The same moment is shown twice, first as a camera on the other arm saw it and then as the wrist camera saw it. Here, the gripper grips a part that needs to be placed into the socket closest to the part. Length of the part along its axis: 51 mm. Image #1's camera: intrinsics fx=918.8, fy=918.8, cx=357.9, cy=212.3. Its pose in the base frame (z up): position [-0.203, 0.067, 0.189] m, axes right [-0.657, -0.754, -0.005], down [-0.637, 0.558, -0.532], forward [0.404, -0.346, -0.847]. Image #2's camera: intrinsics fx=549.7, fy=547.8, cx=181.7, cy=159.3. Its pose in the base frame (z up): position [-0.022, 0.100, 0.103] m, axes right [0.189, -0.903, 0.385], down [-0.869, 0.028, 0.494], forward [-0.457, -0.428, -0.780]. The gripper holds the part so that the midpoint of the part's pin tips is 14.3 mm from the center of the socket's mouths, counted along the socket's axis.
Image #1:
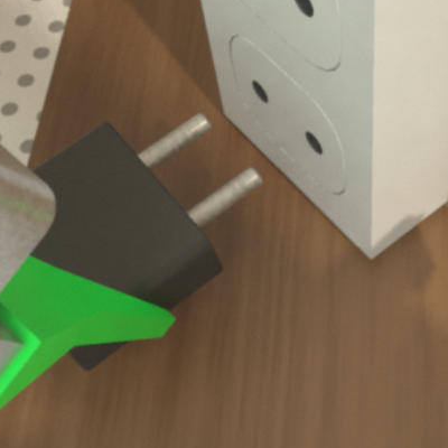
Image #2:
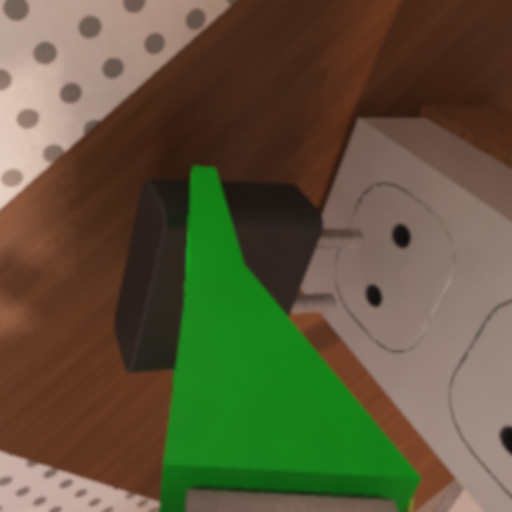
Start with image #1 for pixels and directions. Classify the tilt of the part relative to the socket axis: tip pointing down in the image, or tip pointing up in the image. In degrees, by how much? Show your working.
Tip at (231, 146)
30 mm back along its center line: (114, 229)
If it were straight, that would be at (113, 225)
The difference has a component of 4.2 px down in the image
At about 4.91 px/mm, that's 4.2 / 4.91 = 0.9 mm
Its back end leans asin(0.9 / 30) = 2° that way, so its tip points up in the image
=> Up, 2°

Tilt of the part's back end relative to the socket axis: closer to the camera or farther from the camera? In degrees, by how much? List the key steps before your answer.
If it were straight, the part would be seen about 74° from end-on
It's seen about 79° from end-on
Its back end leans 79 - 74 = 5° farther from the camera, so its tip points closer to the camera
=> Farther, 5°
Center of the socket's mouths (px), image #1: (286, 116)
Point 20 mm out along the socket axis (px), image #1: (213, 165)
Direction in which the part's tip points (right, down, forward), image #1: [0.77, -0.59, 0.25]
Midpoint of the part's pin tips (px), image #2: (344, 271)
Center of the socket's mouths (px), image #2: (386, 266)
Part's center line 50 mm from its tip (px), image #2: (141, 278)
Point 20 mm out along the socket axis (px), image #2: (322, 276)
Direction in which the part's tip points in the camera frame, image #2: [0.93, 0.04, 0.36]
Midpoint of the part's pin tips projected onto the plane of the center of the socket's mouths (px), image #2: (390, 264)
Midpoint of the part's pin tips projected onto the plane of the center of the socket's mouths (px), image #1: (283, 112)

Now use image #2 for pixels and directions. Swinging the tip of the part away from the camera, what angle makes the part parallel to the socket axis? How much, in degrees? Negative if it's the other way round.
3

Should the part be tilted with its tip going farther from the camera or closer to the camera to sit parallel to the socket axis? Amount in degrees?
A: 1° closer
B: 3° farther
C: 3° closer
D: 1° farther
B
